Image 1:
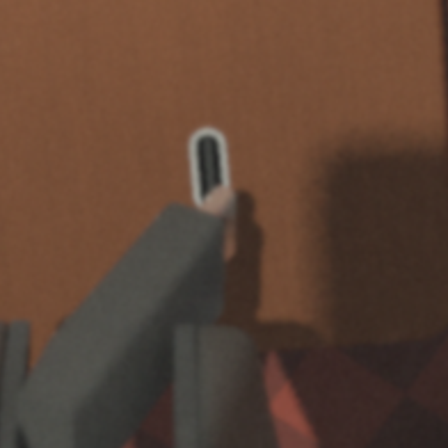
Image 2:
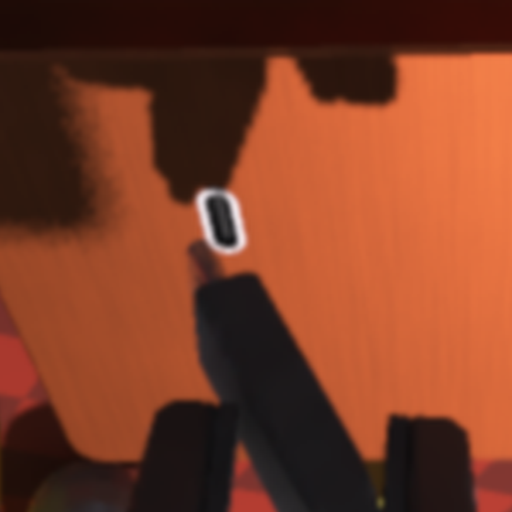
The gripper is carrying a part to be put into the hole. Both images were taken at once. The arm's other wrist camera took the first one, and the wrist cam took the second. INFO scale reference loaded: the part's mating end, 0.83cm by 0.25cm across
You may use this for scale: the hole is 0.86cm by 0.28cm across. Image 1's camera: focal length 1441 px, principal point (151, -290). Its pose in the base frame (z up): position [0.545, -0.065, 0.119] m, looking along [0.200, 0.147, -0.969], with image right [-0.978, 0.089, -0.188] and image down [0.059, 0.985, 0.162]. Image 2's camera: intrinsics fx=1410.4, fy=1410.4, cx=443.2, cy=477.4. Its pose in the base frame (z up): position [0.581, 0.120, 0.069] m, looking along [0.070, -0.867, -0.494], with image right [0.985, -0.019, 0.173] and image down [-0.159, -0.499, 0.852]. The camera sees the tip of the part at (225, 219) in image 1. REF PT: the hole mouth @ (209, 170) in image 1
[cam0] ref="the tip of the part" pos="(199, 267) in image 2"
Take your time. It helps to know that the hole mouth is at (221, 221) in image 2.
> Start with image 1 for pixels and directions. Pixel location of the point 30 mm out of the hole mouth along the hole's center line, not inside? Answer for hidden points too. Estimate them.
(218, 325)
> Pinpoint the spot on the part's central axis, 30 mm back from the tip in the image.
(83, 398)
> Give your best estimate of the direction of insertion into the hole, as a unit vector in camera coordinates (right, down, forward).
[0.01, -0.15, 0.99]
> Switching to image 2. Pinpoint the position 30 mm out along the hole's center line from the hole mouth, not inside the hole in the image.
(195, 475)
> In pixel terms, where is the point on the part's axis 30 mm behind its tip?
(324, 496)
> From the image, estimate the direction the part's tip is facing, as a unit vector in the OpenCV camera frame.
[-0.45, -0.74, 0.49]
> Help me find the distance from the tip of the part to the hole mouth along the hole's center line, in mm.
7.5 mm
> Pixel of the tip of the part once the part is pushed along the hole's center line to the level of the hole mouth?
(206, 209)
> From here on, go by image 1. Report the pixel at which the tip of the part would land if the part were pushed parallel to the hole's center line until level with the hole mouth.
(222, 185)
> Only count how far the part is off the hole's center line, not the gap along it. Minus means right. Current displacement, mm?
-1.3 mm
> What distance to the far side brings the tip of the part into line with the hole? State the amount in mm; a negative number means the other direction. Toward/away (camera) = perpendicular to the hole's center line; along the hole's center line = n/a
-1.9
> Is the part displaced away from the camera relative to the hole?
Yes
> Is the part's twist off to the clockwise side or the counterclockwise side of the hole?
clockwise
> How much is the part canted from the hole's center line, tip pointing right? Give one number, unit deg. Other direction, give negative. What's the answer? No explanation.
27
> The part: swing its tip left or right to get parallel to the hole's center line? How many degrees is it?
left, 27 degrees
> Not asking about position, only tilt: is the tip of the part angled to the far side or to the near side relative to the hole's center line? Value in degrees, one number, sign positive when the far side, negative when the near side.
-4
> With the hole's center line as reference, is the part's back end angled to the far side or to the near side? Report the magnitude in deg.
far side, 4 degrees
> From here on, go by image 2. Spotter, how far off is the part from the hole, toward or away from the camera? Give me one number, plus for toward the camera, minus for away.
+1.6 mm
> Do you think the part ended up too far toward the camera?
Yes
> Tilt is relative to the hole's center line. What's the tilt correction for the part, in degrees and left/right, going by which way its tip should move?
26° right
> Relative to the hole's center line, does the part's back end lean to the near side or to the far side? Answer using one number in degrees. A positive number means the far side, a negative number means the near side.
-10
